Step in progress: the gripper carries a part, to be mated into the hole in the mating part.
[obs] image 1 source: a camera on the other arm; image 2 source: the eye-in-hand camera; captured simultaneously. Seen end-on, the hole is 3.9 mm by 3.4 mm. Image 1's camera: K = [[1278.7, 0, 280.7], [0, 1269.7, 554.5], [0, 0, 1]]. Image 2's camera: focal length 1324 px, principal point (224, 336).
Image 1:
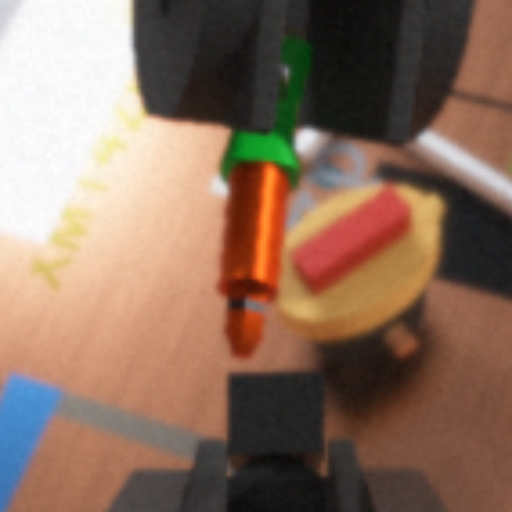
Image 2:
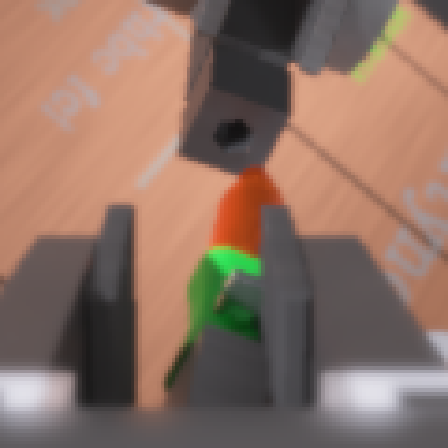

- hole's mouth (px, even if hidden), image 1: (275, 383)
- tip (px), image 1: (241, 357)
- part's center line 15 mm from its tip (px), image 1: (258, 182)
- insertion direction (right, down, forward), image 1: [0.01, 0.99, -0.10]
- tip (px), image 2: (257, 172)
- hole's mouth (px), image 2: (233, 136)
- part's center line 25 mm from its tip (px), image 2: (216, 369)
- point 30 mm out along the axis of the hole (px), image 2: (214, 391)
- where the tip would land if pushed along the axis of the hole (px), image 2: (258, 154)
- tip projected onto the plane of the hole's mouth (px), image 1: (241, 386)

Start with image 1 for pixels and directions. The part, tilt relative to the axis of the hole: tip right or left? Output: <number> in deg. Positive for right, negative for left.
-6

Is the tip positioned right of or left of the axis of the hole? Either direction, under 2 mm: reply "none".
left

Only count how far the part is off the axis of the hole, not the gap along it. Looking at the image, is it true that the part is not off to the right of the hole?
Yes

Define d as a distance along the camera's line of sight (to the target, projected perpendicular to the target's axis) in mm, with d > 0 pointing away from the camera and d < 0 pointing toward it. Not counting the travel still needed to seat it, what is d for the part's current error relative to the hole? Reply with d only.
1

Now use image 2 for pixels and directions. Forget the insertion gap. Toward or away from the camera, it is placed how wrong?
Too far away from the camera
